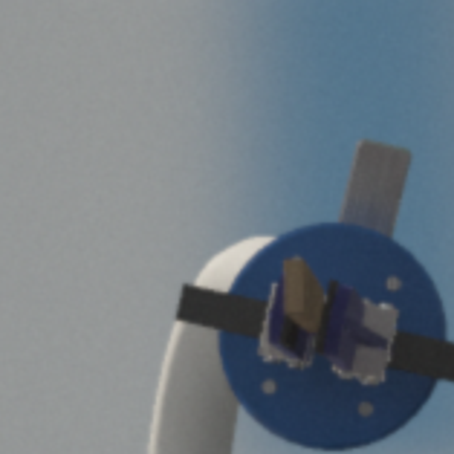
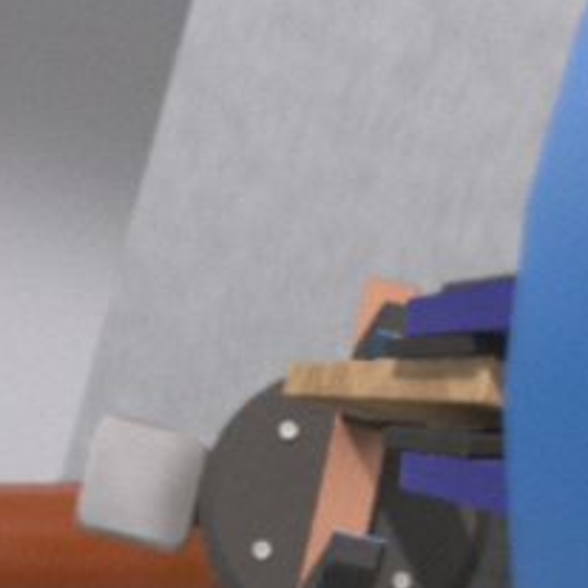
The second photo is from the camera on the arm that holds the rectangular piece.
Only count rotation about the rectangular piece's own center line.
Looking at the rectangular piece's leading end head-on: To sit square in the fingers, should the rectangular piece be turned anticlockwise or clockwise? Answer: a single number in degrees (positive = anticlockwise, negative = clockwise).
-14
